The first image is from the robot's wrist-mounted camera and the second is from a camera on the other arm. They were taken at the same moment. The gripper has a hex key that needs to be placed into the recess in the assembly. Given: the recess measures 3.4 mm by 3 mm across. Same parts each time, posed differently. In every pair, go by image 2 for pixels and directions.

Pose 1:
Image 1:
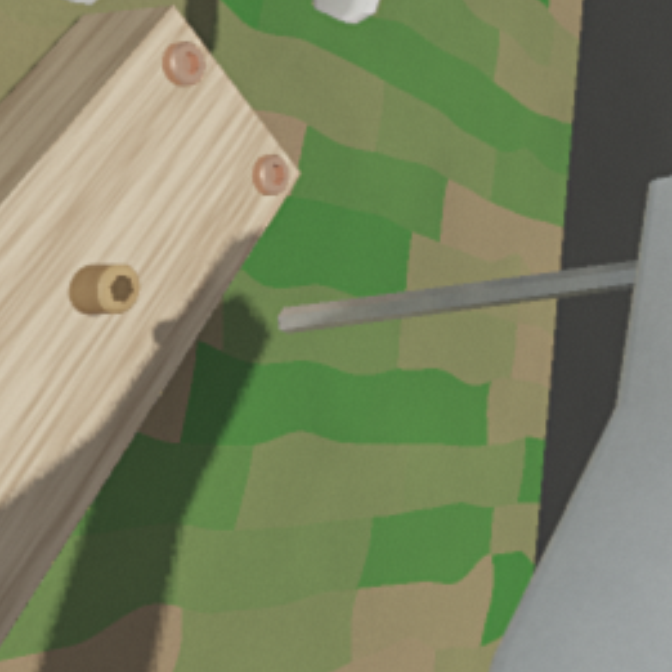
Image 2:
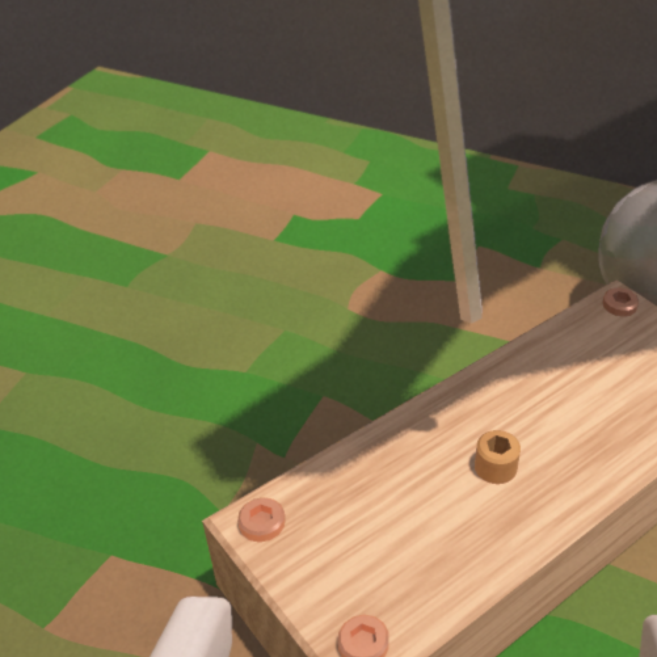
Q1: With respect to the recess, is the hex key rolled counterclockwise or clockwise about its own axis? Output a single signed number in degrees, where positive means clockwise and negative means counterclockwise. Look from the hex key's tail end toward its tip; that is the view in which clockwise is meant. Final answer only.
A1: 12.3

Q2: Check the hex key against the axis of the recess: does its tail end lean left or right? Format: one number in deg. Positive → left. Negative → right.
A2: 8.1

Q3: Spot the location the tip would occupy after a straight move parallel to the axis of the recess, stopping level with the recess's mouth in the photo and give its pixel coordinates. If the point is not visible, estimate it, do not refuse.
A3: (462,415)

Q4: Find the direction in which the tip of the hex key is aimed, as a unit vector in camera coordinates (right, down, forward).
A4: [0.11, 0.69, 0.72]

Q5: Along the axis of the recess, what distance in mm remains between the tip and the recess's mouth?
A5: 18.0 mm

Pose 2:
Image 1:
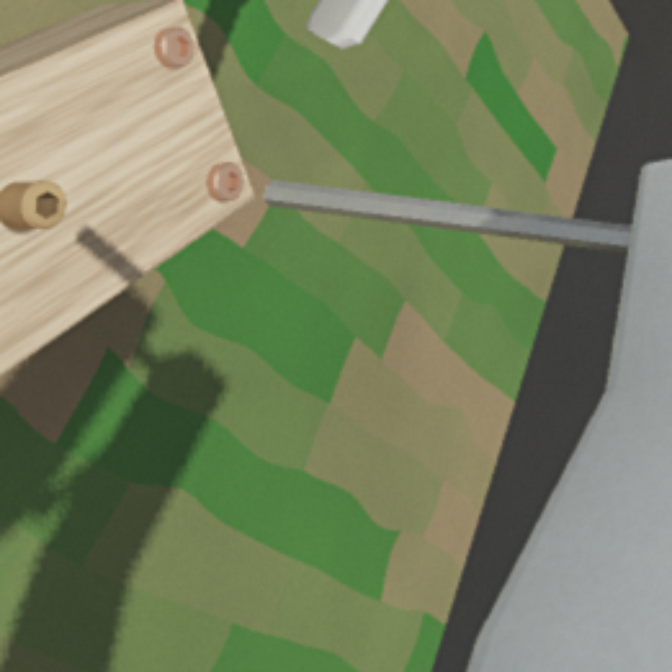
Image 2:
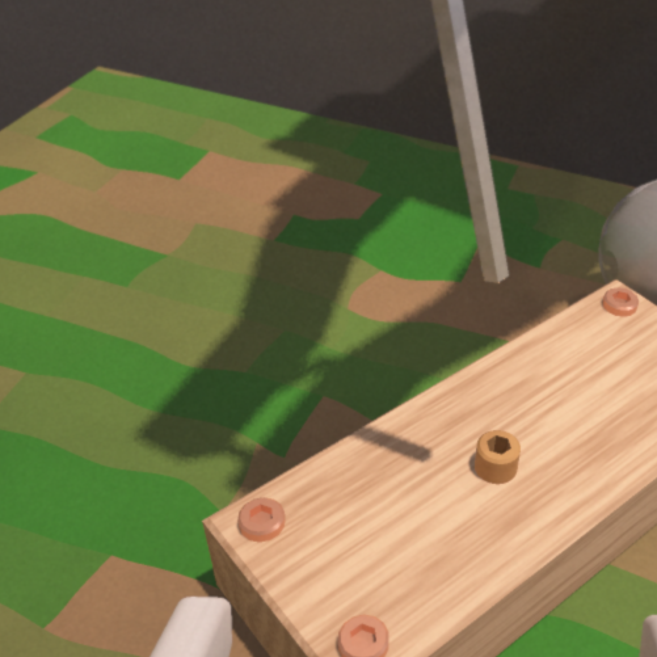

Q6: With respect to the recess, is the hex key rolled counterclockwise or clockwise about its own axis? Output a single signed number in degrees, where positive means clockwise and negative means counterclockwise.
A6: 2.4

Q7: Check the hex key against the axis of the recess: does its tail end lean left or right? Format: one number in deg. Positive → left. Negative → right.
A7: 13.6

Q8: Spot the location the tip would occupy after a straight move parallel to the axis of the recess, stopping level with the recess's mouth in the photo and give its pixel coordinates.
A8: (476,454)

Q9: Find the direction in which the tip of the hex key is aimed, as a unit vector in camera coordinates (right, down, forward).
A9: [0.18, 0.79, 0.59]

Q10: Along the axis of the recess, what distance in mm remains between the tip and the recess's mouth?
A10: 29.7 mm

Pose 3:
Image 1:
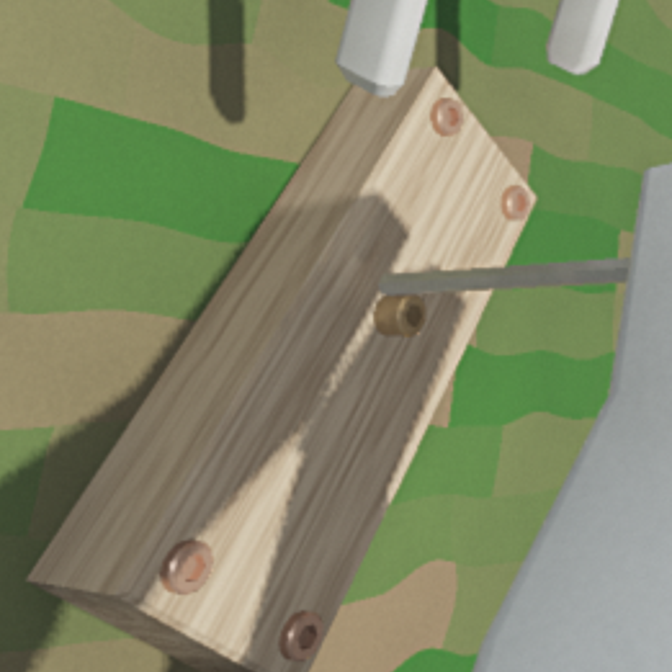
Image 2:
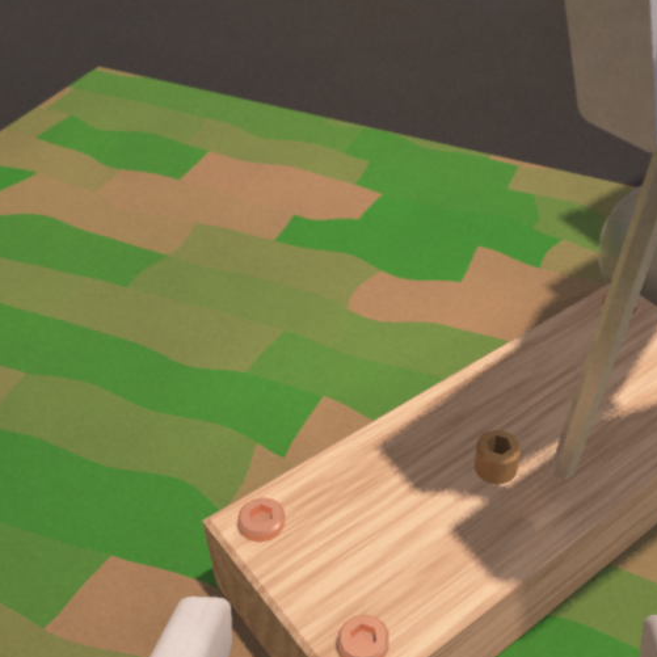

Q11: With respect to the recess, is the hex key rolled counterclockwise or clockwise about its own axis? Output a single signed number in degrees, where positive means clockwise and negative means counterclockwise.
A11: 5.0

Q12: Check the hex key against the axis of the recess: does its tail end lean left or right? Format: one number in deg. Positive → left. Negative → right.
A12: -4.0

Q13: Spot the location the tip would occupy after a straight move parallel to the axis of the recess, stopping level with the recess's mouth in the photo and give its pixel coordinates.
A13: (559,484)

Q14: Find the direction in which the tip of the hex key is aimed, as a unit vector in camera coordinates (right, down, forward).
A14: [-0.10, 0.69, 0.71]

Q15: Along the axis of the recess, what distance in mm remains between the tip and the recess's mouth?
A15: 2.8 mm

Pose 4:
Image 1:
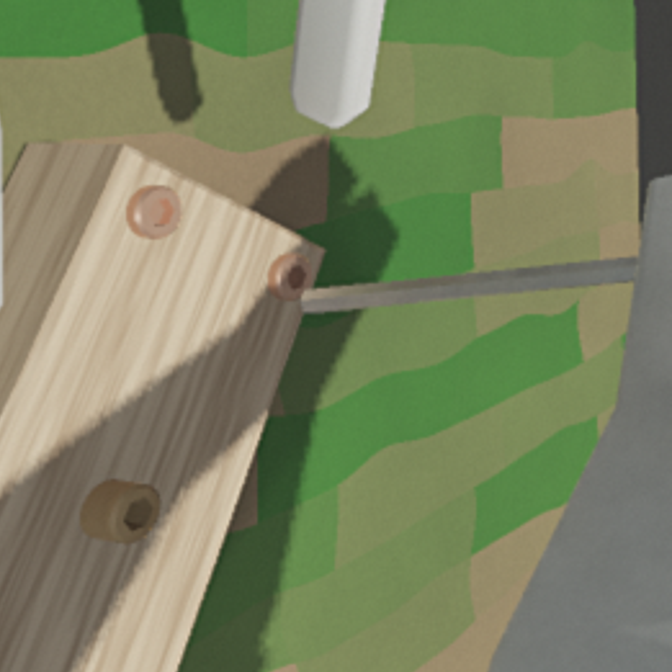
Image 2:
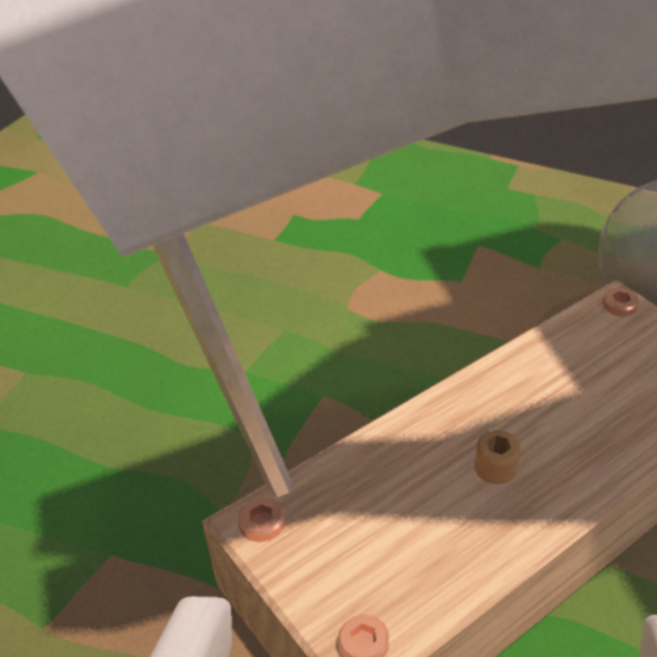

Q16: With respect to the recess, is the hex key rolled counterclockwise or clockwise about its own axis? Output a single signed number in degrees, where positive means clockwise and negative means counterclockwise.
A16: 19.0

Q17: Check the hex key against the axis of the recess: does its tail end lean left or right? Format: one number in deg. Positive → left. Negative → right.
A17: 10.2

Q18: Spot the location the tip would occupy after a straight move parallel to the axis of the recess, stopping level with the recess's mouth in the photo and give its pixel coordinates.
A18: (281,489)

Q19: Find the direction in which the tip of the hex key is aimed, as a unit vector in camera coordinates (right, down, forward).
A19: [0.13, 0.70, 0.70]

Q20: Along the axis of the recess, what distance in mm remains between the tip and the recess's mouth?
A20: 0.4 mm

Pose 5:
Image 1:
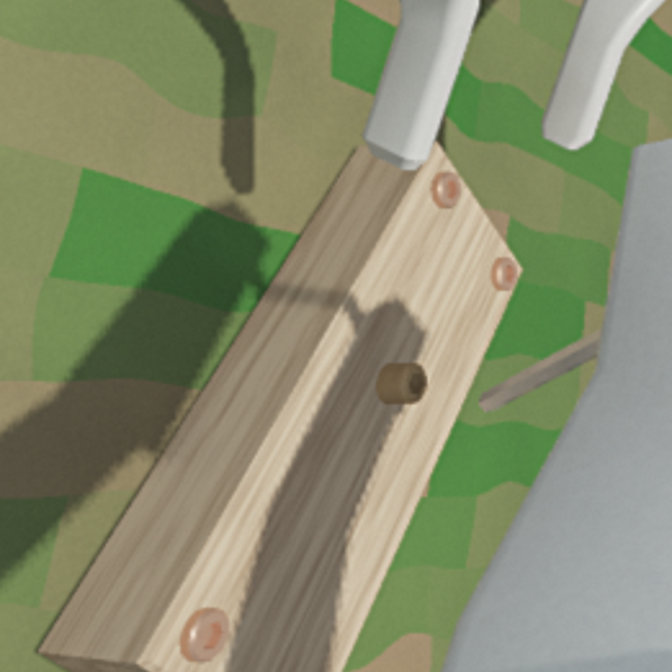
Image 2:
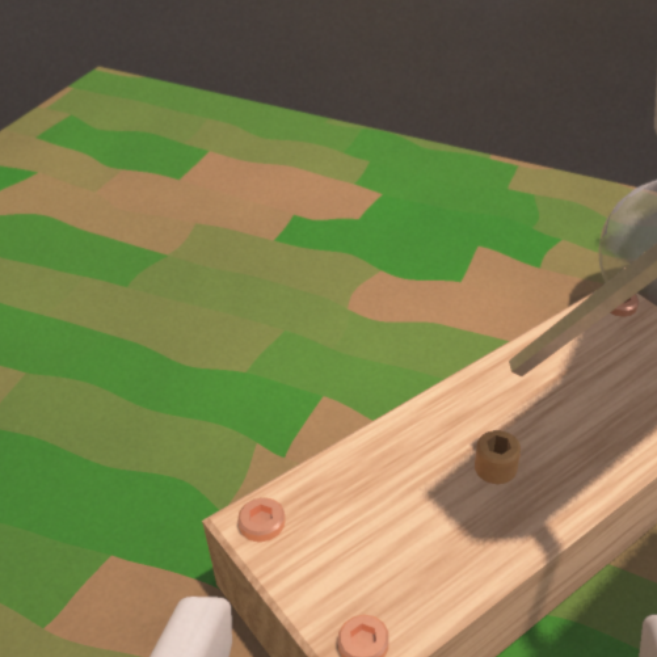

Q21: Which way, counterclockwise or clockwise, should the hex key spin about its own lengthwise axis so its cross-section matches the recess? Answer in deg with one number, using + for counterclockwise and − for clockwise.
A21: -6.7

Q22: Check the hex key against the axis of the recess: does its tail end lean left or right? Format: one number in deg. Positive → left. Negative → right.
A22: -22.2

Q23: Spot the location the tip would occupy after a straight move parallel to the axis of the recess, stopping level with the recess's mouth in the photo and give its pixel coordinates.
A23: (508,433)

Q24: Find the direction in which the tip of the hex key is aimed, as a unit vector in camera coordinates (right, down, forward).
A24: [-0.36, 0.37, 0.86]

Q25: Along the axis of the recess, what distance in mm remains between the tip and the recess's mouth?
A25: 12.6 mm

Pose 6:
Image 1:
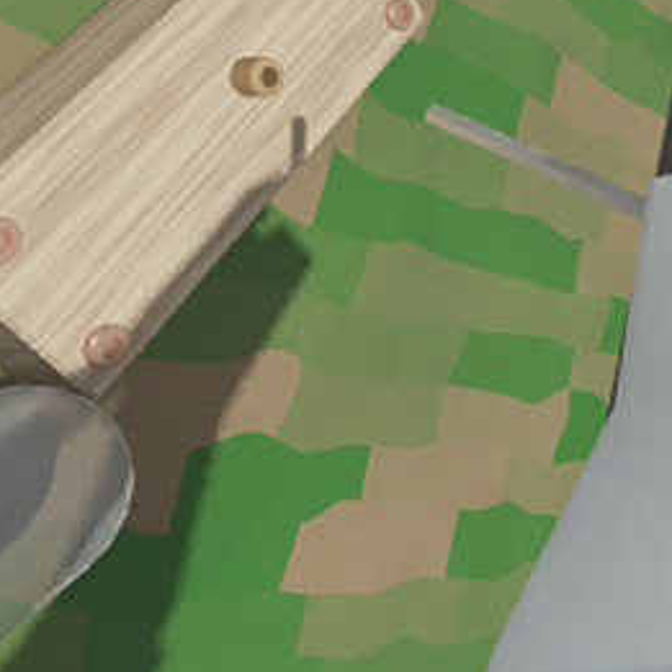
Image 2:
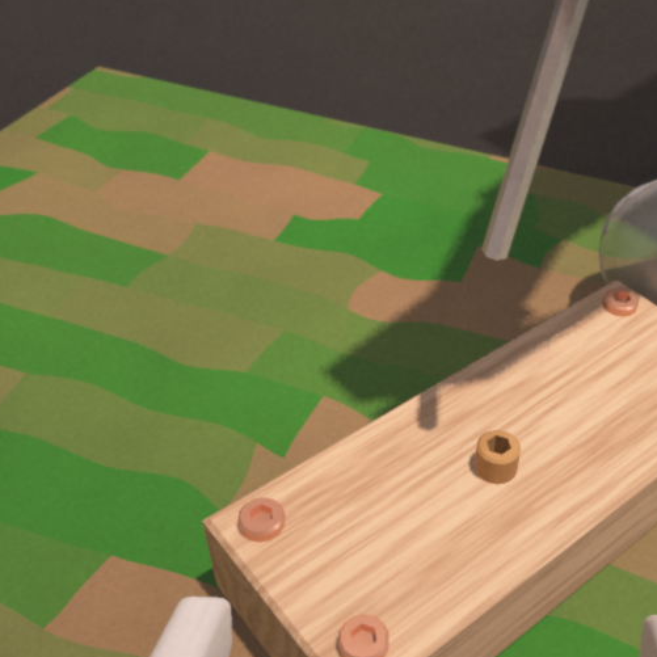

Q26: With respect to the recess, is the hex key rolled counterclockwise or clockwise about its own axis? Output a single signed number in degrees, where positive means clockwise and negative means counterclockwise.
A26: -0.7

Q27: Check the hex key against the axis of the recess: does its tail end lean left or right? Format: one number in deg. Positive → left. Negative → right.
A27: -10.1

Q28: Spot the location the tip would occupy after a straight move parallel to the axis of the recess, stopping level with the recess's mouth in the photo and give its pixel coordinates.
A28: (476,421)

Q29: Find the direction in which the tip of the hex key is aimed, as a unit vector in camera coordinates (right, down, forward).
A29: [-0.24, 0.85, 0.47]

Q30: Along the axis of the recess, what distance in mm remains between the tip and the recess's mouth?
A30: 28.2 mm
